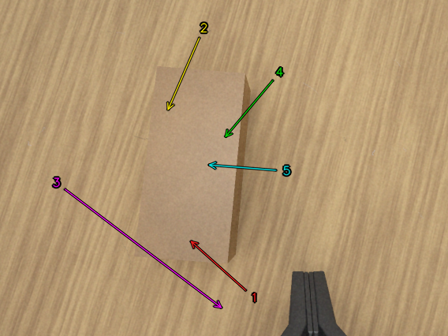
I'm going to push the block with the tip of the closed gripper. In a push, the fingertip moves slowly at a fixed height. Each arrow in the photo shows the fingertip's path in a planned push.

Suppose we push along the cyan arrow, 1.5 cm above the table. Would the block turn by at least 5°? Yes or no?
No
